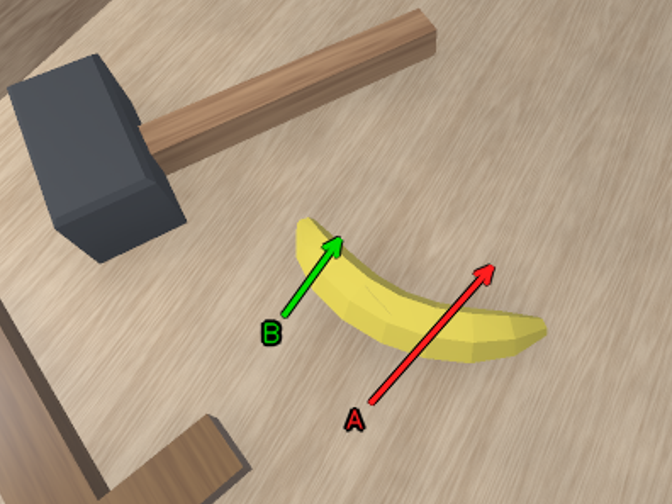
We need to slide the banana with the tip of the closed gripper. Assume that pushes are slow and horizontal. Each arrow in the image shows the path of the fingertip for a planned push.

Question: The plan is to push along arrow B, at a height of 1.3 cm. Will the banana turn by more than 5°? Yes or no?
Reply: Yes
